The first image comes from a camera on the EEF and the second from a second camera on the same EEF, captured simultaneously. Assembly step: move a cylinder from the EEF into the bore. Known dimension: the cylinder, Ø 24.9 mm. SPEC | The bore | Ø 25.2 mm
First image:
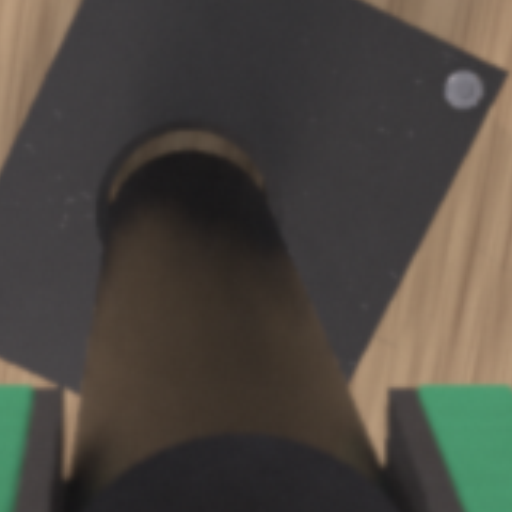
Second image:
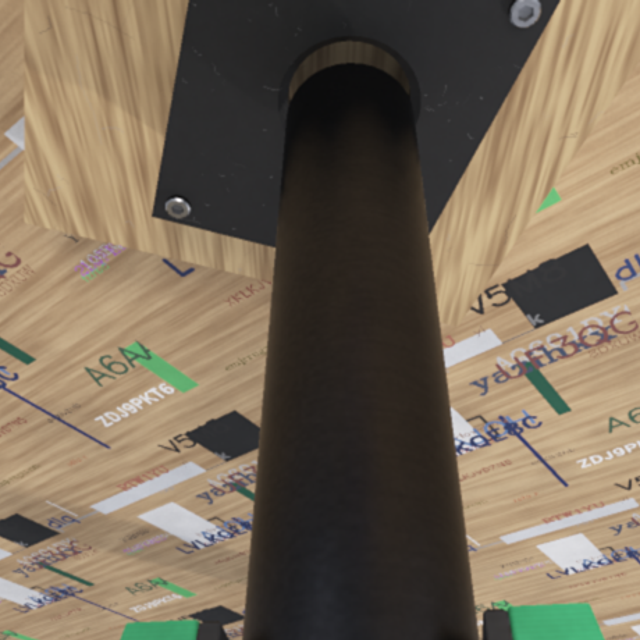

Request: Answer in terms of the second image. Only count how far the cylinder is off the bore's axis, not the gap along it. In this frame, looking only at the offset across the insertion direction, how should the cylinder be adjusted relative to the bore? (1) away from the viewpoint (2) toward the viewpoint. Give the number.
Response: 1
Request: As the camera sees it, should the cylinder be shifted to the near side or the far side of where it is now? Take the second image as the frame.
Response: the far side
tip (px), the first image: [189, 231]
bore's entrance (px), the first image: [189, 213]
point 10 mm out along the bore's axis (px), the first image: [191, 226]
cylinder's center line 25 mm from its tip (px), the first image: [194, 270]
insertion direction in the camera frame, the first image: [0.00, -0.12, 0.99]
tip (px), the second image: [350, 124]
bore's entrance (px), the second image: [349, 106]
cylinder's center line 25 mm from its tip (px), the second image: [351, 204]
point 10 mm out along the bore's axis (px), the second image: [349, 134]
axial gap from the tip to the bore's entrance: 8 mm
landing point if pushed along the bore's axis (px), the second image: [349, 101]
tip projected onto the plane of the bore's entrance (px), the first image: [187, 220]
